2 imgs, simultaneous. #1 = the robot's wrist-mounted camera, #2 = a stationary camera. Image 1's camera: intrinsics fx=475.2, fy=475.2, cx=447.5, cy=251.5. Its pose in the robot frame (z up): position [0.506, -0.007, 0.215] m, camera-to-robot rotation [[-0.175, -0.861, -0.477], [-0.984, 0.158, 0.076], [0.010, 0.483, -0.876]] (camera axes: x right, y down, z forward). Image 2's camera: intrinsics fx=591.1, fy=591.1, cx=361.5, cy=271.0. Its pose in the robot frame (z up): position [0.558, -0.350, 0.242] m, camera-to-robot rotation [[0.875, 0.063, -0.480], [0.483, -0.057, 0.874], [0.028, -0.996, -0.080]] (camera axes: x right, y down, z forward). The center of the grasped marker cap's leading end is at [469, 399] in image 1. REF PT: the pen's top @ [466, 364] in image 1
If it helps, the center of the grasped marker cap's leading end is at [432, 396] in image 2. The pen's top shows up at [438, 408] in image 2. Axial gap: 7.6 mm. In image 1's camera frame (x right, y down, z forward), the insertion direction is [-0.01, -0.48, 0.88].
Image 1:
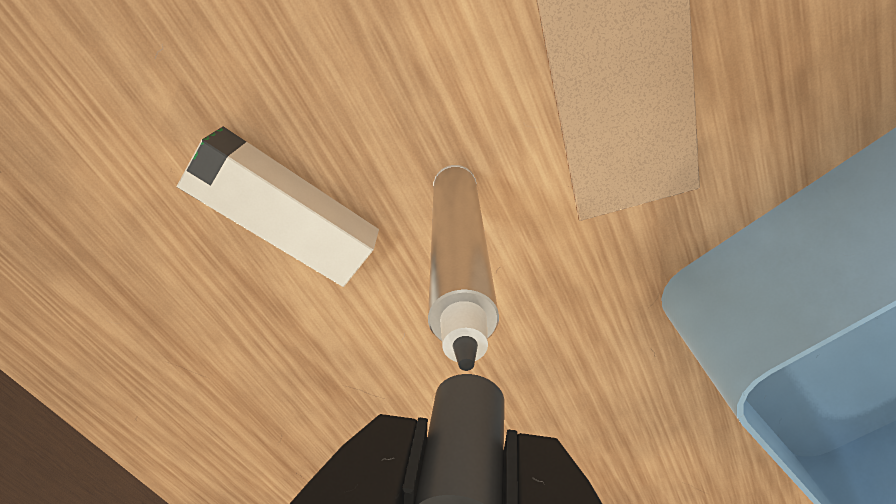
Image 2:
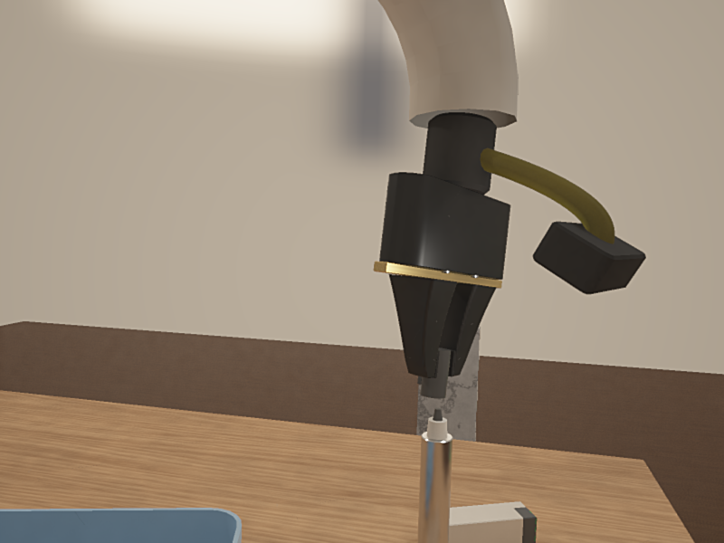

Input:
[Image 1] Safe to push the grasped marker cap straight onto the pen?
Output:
No. Tilt the grasped marker cap's rear end 7° right, pivoting on its leading end. Move the grasped marker cap 0.0040 m closer to the camera. Then slide it straight on.
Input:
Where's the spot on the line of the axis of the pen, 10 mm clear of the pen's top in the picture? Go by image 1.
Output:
[468, 394]
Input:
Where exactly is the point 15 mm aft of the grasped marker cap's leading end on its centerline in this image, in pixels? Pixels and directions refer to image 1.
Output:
[464, 451]
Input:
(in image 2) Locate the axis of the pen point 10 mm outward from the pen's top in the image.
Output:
[438, 393]
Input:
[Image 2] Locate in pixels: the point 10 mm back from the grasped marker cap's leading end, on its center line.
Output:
[434, 380]
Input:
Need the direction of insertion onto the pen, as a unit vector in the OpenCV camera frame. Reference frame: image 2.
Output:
[-0.03, 1.00, 0.08]
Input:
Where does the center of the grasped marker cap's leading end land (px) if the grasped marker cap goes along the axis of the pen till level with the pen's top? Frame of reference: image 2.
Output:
[432, 407]
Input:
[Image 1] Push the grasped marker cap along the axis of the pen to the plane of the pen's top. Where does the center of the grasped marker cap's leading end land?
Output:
[468, 376]
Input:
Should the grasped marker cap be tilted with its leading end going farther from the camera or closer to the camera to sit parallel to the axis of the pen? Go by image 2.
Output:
farther
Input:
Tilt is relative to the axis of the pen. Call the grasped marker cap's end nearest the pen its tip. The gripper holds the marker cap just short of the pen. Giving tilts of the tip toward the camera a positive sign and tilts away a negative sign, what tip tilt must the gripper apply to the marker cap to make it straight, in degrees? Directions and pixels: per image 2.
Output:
-6°
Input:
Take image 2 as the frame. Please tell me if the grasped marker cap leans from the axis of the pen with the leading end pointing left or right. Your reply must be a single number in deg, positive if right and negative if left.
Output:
-4
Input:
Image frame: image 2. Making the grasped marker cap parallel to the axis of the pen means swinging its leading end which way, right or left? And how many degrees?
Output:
4° right
